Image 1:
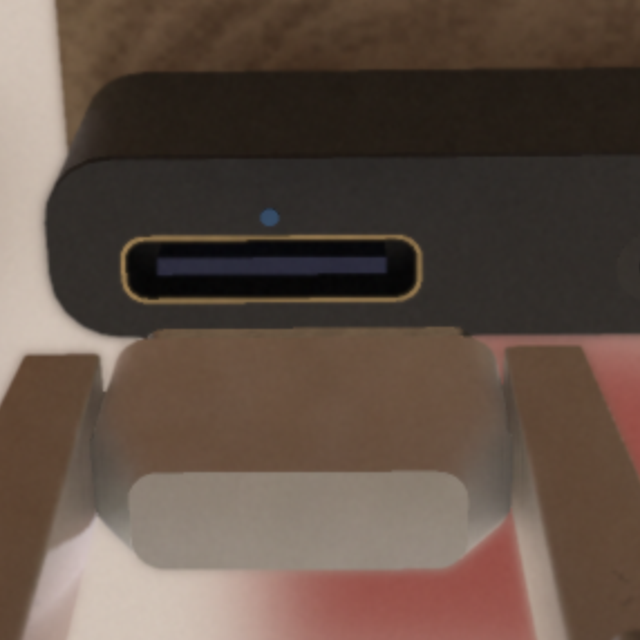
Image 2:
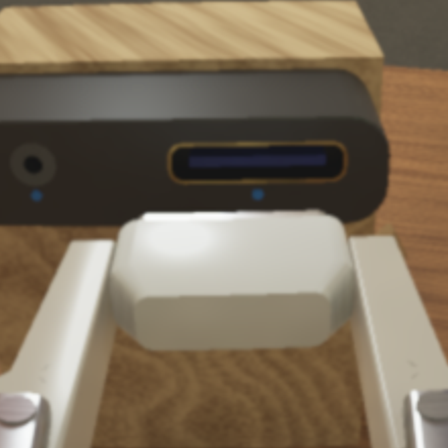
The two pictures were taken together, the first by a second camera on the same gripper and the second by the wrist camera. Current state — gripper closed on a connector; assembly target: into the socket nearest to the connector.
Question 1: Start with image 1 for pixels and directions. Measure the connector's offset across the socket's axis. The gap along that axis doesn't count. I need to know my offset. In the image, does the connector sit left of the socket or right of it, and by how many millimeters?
Right of it, 4 mm
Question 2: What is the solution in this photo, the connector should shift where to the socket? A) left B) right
A
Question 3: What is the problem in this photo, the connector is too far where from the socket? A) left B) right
B
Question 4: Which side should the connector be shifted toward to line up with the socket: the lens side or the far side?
the far side
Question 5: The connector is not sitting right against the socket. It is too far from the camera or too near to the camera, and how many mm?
Too near to the camera, by 2 mm.
